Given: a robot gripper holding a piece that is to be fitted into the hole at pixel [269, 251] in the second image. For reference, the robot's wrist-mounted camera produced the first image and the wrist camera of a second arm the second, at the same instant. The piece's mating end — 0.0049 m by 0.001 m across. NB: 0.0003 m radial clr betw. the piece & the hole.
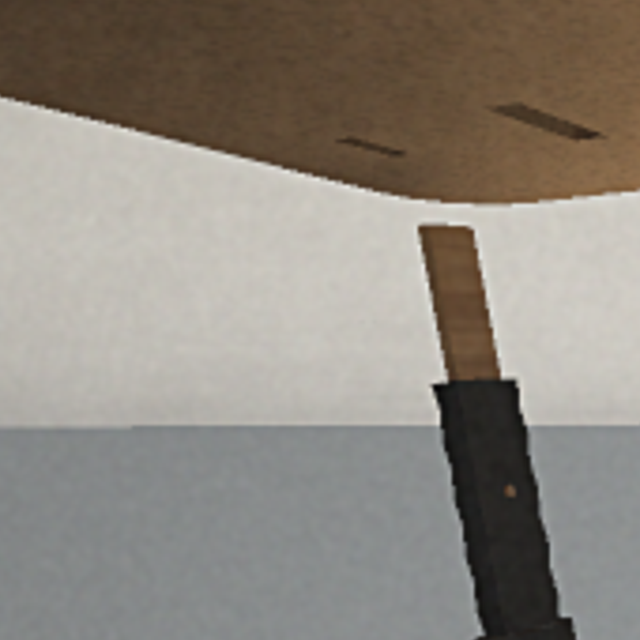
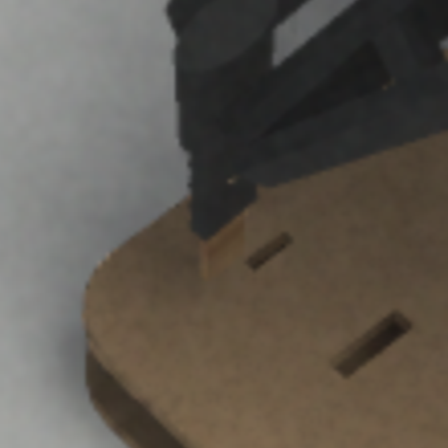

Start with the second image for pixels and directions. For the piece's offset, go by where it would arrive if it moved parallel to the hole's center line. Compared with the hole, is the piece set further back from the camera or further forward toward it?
Further forward

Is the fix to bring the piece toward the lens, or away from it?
Away from the lens, 4.8 mm.

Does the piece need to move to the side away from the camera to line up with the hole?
Yes

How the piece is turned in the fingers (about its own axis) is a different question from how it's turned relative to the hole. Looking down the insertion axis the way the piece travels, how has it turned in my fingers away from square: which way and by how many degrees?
Counterclockwise, 23.7 degrees

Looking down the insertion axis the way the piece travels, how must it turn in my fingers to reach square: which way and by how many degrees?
Clockwise, 23.7 degrees

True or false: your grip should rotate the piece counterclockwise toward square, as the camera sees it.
False

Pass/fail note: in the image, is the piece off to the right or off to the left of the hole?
Off to the left

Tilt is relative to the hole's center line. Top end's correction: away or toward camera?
away

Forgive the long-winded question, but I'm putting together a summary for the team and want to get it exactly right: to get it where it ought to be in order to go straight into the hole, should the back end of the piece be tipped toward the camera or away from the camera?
Away

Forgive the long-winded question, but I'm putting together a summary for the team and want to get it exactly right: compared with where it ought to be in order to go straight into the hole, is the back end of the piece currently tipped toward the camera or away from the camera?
Toward
